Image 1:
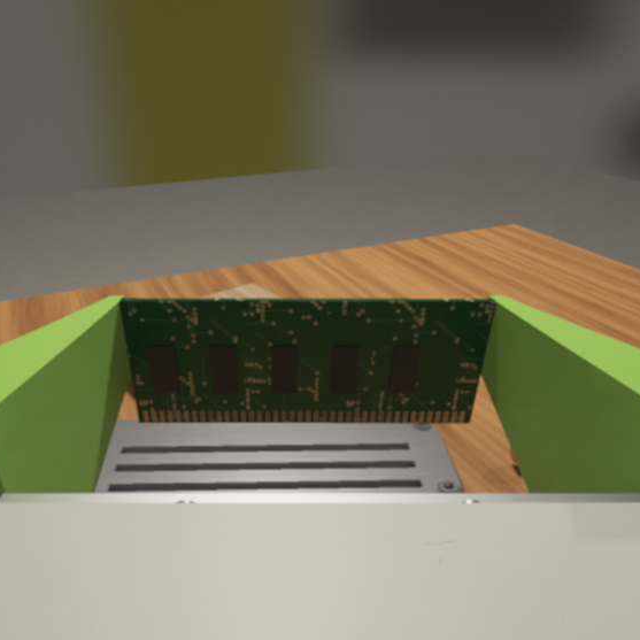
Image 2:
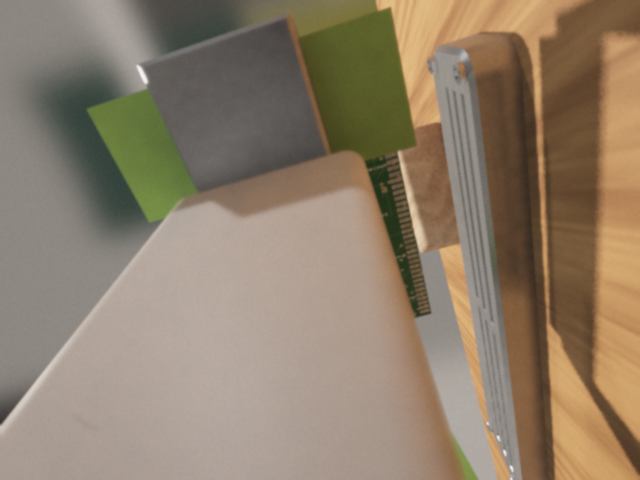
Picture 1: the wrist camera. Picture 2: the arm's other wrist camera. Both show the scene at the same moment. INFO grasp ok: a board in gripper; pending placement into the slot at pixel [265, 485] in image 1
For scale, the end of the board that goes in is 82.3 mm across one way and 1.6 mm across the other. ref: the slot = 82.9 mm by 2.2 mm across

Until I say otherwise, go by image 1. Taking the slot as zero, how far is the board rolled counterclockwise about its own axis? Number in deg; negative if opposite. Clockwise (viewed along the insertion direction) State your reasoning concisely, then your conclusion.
Across its leading end, its midline runs from (147, 421) to (461, 421)
Matched to the slot, that would run from (146, 423) to (460, 419)
So it's rolled about 1° clockwise
Final answer: -1
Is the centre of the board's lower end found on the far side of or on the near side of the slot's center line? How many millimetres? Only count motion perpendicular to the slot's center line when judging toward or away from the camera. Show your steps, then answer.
Image 1: leading end at (304, 421), slot at (265, 485)
Image 2: leading end at (410, 213), slot at (479, 225)
Let g be the gap along the axis, d the offset away from image 1's camera, and s the offset to the right in image 1
s ≈ 10.0 mm
In image 1 it looks 15.3 mm out along the axis: 0.74 g + 0.67 d - 0.03 s = 15.3
In image 2 it looks 18.7 mm out along the axis: 0.97 g + 0.2 d - 0.12 s = 18.7
Solving: g = 20.3 mm, d = 0.8 mm
Final answer: Far side, 0.8 mm
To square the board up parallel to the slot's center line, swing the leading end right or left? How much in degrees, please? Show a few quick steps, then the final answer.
Leading end at (304, 421)
30 mm back along its center line: (307, 316)
If it were straight, that would be at (306, 313)
The difference has a component of 0.3 px right
At about 4.47 px/mm, that's 0.3 / 4.47 = 0.1 mm
Its tail end leans asin(0.1 / 30) = 0° that way
Final answer: 0°
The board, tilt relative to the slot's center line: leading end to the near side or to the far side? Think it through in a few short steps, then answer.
If it were straight, the board would be seen about 54° from end-on
It's seen about 50° from end-on
Its tail end leans 54 - 50 = 4° to the near side, so its leading end points to the far side
Final answer: Far side
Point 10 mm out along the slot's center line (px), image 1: (264, 456)
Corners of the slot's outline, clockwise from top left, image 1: (114, 484), (414, 480), (416, 486), (112, 490)
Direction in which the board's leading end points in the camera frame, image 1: [0.00, 0.85, 0.52]
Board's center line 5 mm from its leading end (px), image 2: (395, 218)
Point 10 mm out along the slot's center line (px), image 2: (448, 233)
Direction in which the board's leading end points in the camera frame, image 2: [0.96, -0.28, -0.08]
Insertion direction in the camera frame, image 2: [0.96, -0.25, -0.13]
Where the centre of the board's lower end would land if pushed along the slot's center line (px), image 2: (475, 196)
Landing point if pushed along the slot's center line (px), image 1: (303, 483)
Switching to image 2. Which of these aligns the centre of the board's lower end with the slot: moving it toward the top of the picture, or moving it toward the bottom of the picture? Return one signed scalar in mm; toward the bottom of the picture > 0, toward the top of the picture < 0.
9.1
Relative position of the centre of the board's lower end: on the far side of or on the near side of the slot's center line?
Near side
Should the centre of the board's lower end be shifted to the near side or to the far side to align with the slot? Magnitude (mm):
Far side, 4.3 mm
